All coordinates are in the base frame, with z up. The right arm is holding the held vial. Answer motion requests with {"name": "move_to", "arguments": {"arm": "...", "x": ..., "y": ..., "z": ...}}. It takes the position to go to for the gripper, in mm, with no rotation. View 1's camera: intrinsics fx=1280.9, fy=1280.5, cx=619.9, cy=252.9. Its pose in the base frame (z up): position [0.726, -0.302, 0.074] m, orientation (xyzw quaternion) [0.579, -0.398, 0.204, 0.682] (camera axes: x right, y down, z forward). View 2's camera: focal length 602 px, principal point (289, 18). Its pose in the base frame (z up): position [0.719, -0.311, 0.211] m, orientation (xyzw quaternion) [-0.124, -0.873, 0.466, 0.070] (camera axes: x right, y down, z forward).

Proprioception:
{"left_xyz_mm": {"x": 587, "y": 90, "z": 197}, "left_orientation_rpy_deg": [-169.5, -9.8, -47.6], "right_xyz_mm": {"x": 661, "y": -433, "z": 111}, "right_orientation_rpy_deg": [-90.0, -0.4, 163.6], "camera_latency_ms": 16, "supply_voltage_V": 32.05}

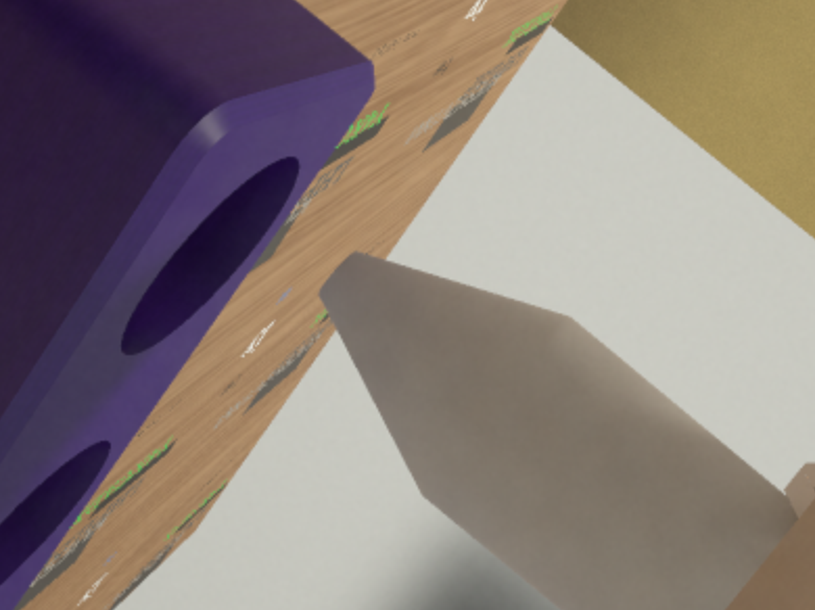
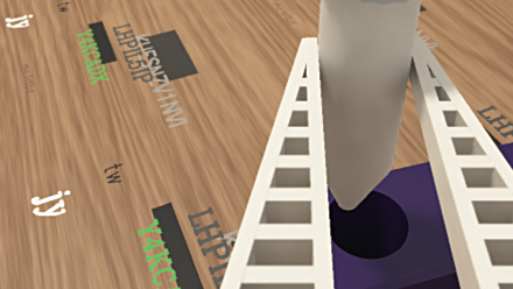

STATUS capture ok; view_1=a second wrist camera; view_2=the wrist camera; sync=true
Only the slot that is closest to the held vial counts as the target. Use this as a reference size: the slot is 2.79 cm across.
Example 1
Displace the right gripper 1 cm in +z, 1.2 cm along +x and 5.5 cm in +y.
{"name": "move_to", "arguments": {"arm": "right", "x": 673, "y": -378, "z": 121}}
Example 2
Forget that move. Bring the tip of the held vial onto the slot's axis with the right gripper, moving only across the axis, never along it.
{"name": "move_to", "arguments": {"arm": "right", "x": 654, "y": -432, "z": 111}}
